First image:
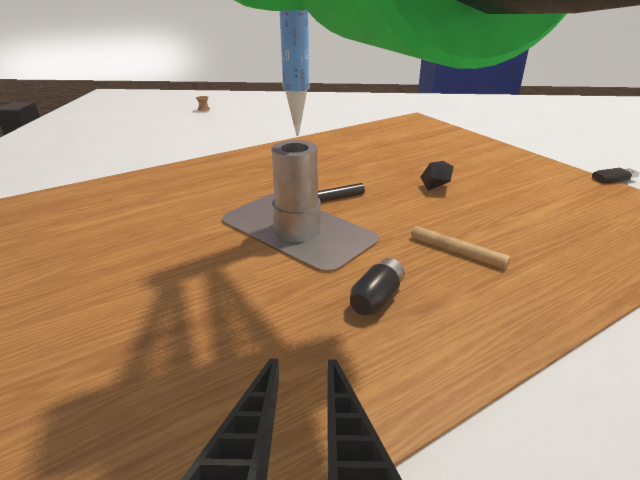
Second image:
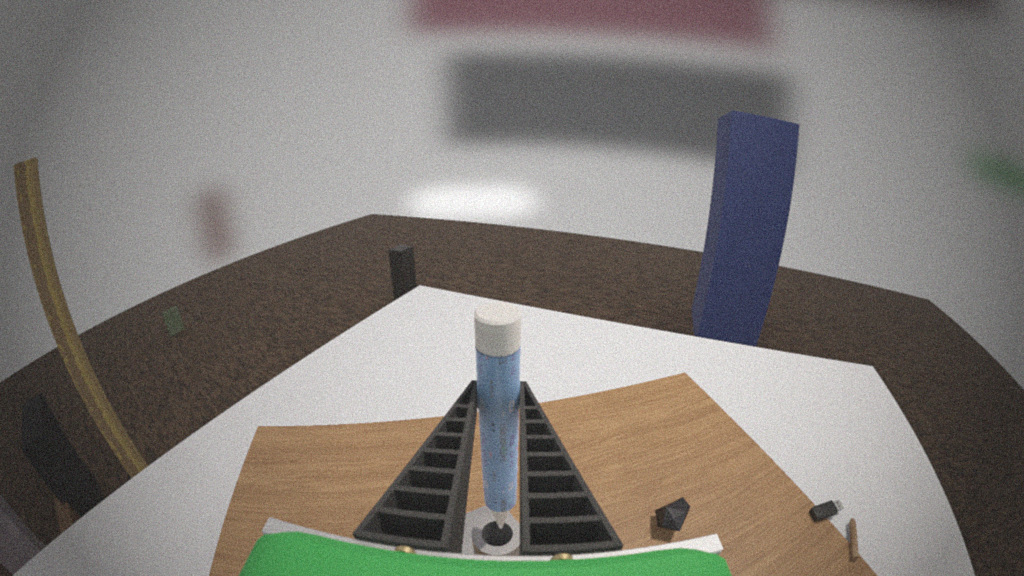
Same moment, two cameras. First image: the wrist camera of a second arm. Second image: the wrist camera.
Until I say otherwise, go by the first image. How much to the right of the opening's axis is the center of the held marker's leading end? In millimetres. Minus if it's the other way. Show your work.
Leading end at (297, 135), opening at (294, 147)
Gap along the axis ≈ 8.3 mm
Pushed straight in, it lands at (297, 147)
Its miss has a component of 3.3 px to the right
Scale that way ≈ 1.43 px/mm
Offset = 3.3 / 1.43 = 2.3 mm
=> +2.3
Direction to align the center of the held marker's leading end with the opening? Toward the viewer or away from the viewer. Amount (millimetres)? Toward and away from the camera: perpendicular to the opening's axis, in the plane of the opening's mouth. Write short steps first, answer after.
The first image: leading end at (297, 135), opening at (294, 147)
The second image: leading end at (500, 527), opening at (497, 533)
Let g be the gap along the axis, d the offset away from the first image's camera, and s the offset to the right in the first image
s ≈ 2.3 mm
In the first image it looks 8.0 mm out along the axis: 0.94 g + 0.34 d = 8.0
In the second image it looks 4.0 mm out along the axis: 0.49 g + 0.83 d - 0.28 s = 4.0
Solving: g = 8.2 mm, d = 0.7 mm
=> 0.7 mm toward
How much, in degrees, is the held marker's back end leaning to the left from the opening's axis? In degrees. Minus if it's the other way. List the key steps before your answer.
Leading end at (297, 135)
50 mm back along its center line: (295, 59)
If it were straight, that would be at (295, 59)
The difference has a component of 0.0 px to the left
At about 1.57 px/mm, that's 0.0 / 1.57 = 0.0 mm
Its back end leans asin(0.0 / 50) = 0° that way
=> 0
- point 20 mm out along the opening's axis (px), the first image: (293, 119)
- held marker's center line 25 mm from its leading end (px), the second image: (500, 506)
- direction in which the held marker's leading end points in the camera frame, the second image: [-0.01, 0.92, 0.39]
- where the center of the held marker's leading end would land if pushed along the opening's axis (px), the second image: (500, 533)
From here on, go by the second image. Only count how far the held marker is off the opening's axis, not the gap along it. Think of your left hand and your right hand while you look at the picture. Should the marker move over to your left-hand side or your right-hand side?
It should move over to the left-hand side.
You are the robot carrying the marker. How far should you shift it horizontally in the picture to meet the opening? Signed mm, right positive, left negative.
-2.4 mm
